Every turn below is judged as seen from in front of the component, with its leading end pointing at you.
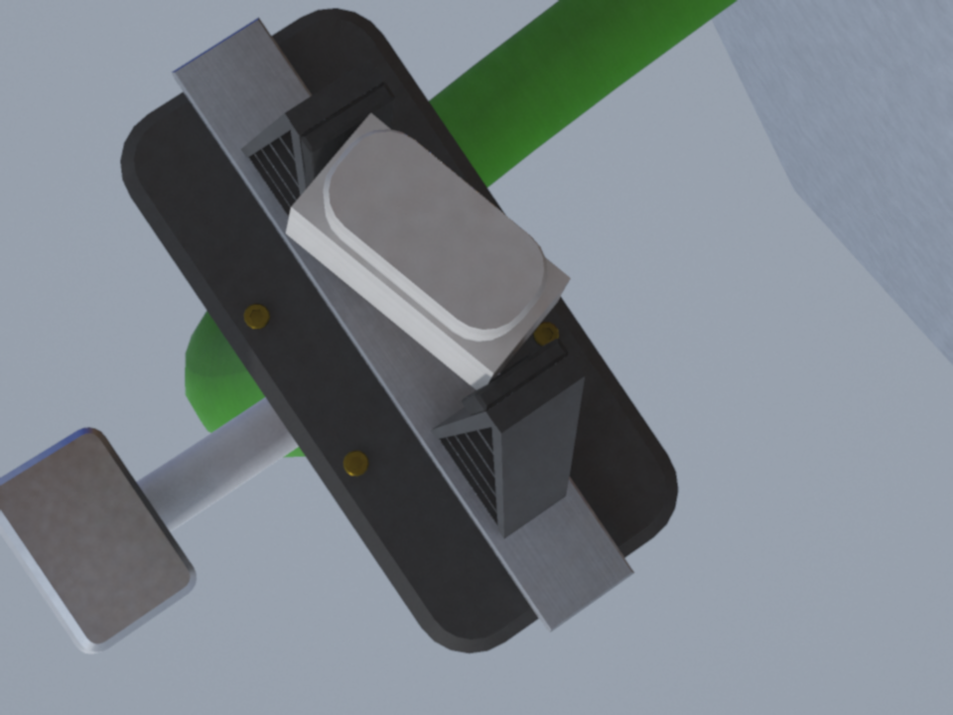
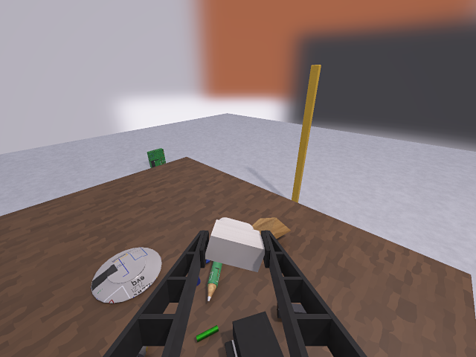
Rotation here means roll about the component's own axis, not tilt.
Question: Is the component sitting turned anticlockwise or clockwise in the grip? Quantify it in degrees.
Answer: 17° anticlockwise
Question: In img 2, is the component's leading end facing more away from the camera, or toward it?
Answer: away
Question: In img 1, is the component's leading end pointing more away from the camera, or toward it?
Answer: toward
